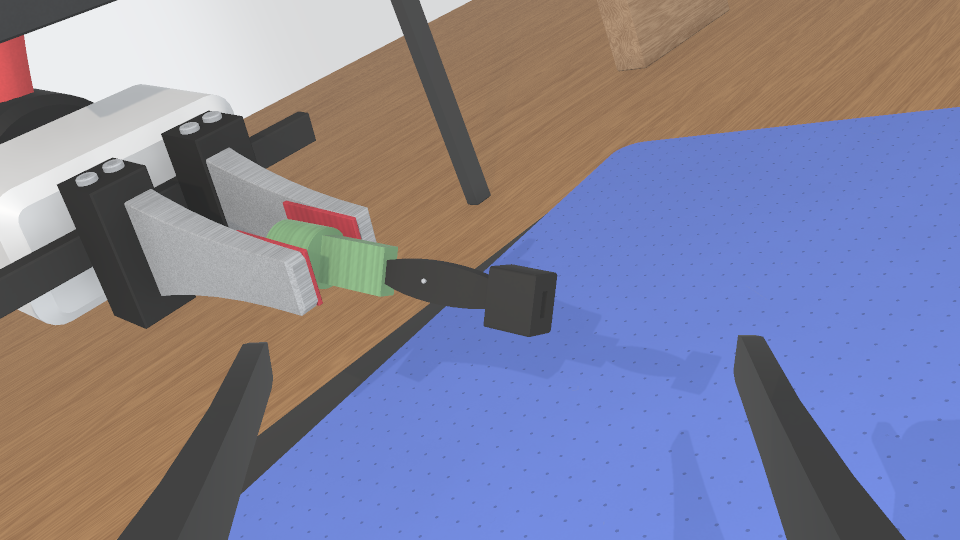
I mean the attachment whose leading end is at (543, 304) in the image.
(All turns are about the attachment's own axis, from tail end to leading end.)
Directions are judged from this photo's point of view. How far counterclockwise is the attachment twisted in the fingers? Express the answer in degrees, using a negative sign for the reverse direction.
-28
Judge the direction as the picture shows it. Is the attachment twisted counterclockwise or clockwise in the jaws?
Clockwise
